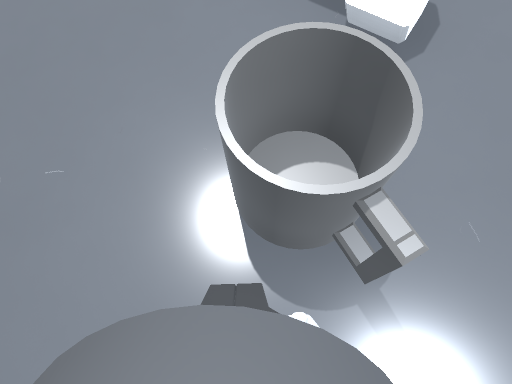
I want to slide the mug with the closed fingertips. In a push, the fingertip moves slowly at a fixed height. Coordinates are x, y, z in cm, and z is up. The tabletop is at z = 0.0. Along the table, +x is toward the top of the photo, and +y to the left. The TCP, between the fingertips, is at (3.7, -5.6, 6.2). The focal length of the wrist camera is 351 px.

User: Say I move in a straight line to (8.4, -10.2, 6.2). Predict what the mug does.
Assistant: It slides, and turns counterclockwise by about 20° (seen from above).

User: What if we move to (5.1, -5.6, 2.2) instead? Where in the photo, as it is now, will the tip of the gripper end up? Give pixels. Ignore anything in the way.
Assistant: (243, 274)

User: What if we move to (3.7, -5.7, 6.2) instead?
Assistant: (239, 296)

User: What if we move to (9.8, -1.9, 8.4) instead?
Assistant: (136, 123)
